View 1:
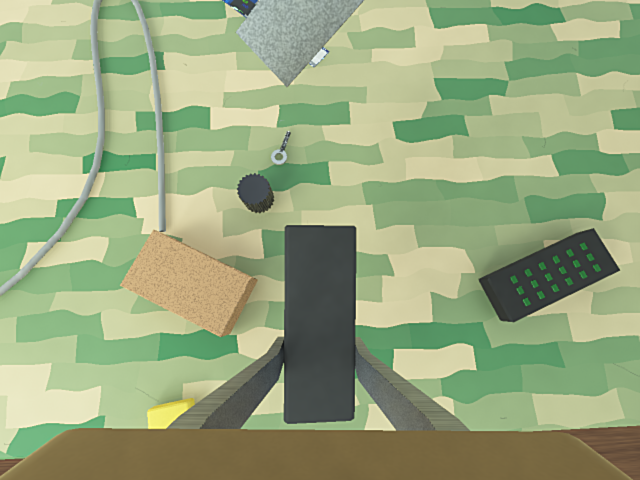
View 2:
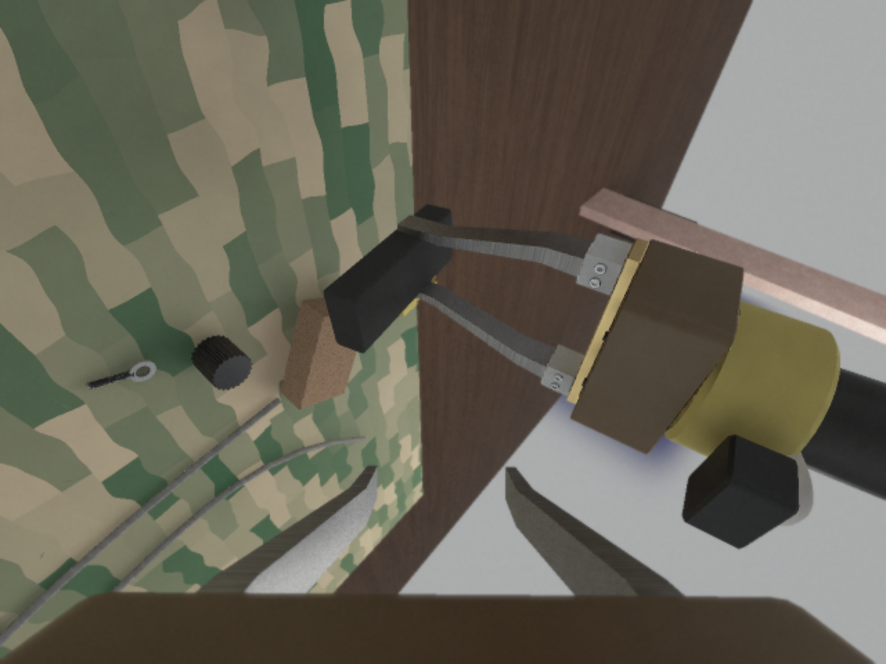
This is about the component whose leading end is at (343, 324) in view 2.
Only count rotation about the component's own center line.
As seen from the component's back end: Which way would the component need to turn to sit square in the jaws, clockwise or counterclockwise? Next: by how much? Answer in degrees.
6° counterclockwise
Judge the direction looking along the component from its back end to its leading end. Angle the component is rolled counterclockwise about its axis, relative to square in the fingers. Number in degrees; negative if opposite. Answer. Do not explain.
-6
